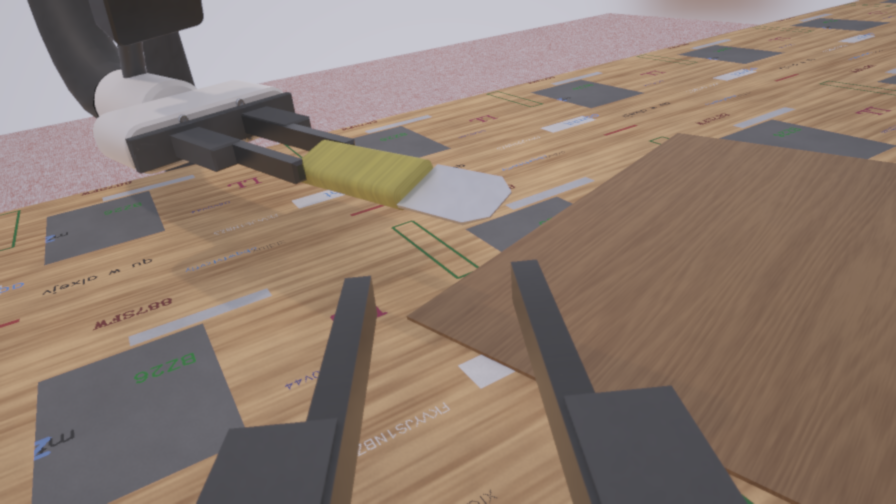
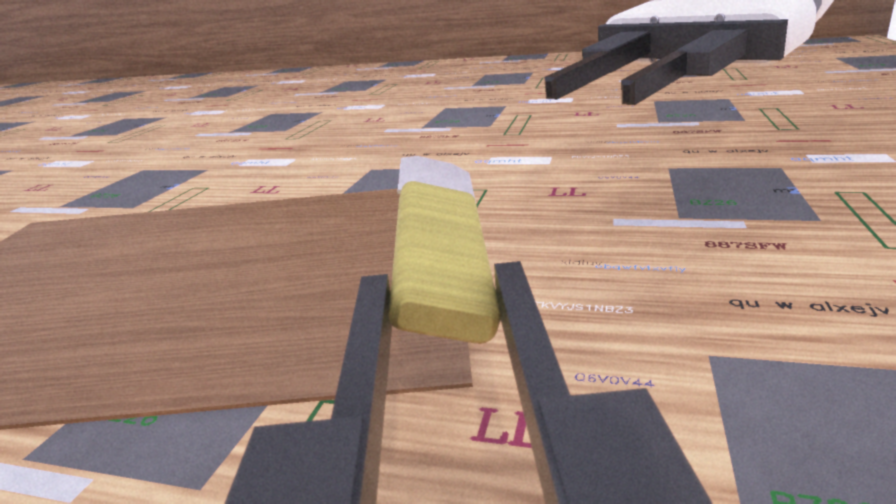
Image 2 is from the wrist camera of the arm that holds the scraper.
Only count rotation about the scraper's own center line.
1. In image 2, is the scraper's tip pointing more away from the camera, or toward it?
away
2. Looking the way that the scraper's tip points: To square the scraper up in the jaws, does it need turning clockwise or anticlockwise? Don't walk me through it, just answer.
anticlockwise
